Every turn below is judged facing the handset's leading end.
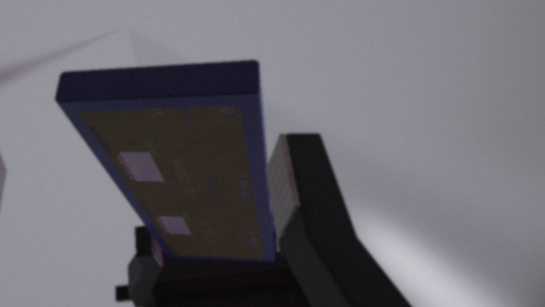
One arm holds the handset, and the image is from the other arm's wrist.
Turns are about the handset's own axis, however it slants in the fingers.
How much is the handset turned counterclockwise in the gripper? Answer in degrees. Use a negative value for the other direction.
-9.7
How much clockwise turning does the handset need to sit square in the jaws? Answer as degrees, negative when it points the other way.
-9.7
